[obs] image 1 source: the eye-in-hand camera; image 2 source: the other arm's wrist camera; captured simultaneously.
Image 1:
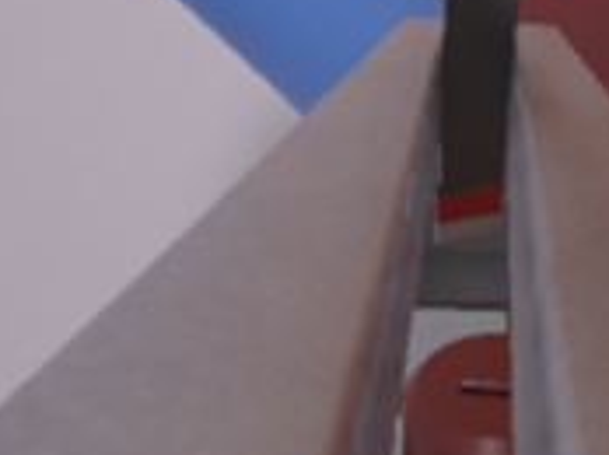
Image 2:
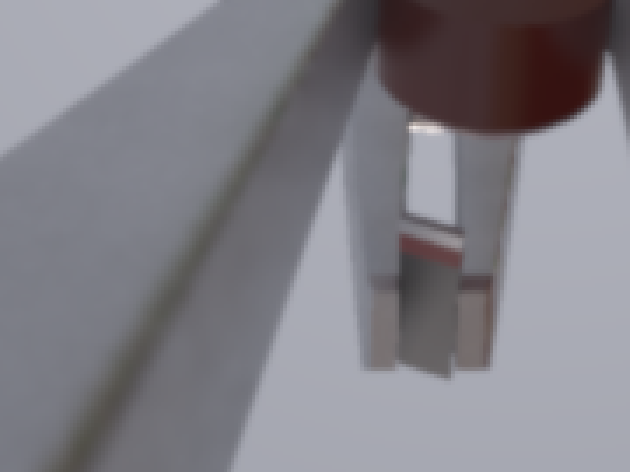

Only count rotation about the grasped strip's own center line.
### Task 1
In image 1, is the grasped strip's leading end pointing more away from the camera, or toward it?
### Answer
away
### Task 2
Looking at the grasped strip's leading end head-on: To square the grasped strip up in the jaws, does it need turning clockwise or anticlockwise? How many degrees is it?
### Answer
16.6 deg anticlockwise
